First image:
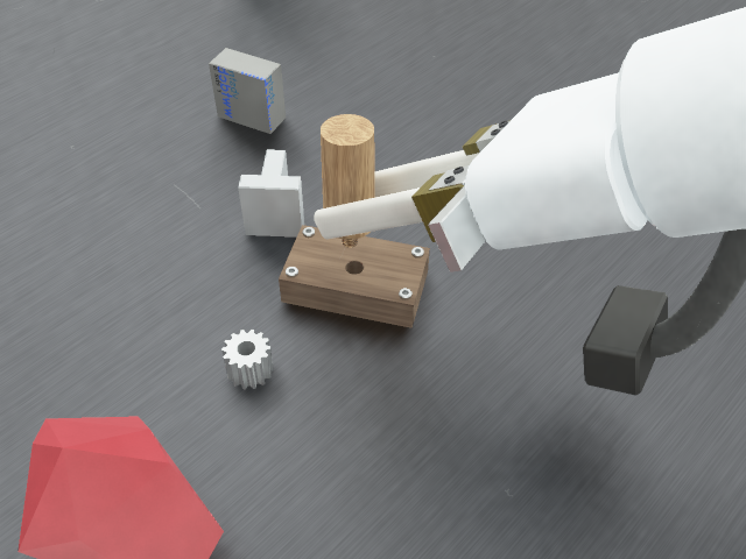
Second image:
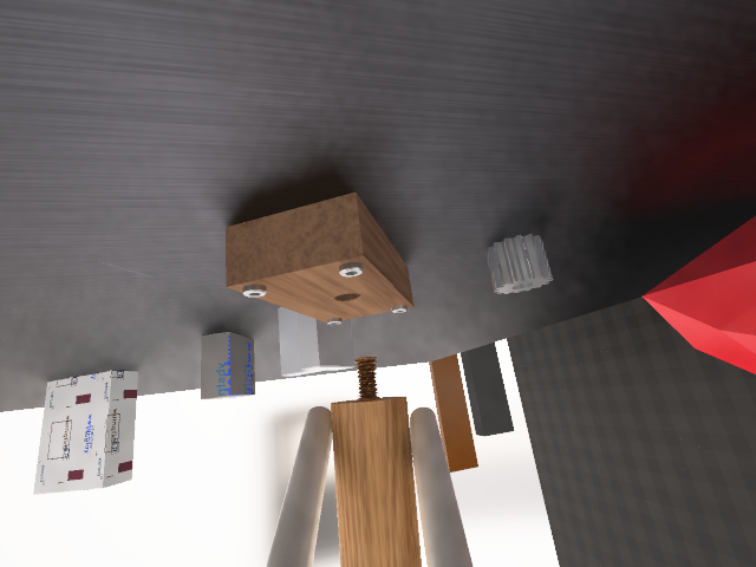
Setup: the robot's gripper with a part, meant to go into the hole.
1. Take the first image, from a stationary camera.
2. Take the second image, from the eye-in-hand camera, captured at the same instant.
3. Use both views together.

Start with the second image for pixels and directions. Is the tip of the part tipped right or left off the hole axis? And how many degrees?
Right, 2.4°
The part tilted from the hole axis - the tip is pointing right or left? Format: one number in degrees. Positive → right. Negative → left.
2.4
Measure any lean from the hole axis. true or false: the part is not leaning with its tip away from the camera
true
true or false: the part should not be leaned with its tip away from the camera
false
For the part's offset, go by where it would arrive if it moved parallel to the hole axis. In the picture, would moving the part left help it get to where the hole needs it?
Yes
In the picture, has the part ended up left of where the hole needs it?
No
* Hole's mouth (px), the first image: x=354, y=267
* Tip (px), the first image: x=349, y=242
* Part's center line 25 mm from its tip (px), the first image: x=349, y=204
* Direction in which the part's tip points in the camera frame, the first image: [0.00, 0.70, 0.72]
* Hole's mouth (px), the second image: x=347, y=297
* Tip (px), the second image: x=365, y=357
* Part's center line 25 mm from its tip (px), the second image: x=371, y=436
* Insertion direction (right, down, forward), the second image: [-0.13, -0.95, 0.29]
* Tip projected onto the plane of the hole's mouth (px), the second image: x=358, y=296
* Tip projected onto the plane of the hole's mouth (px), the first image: x=350, y=271
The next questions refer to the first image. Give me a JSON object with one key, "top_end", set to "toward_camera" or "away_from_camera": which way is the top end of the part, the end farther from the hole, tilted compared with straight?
{"top_end": "away_from_camera"}
